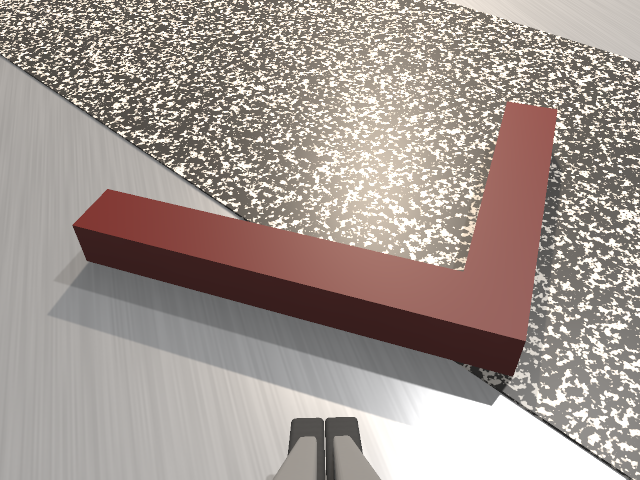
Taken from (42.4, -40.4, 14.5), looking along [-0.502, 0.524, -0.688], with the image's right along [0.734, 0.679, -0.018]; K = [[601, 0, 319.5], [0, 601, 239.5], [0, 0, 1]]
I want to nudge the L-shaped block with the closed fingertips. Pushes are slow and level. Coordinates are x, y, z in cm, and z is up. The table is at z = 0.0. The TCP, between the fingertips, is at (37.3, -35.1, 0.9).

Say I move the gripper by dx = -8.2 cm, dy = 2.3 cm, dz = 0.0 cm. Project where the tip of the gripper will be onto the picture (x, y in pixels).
(189, 239)

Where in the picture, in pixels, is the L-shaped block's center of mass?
(388, 239)

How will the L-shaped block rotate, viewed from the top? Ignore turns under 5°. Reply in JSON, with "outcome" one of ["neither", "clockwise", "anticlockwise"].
{"outcome": "clockwise"}

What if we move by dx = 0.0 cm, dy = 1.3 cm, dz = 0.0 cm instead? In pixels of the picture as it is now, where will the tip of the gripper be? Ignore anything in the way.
(358, 405)

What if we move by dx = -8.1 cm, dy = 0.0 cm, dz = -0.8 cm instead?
(139, 295)
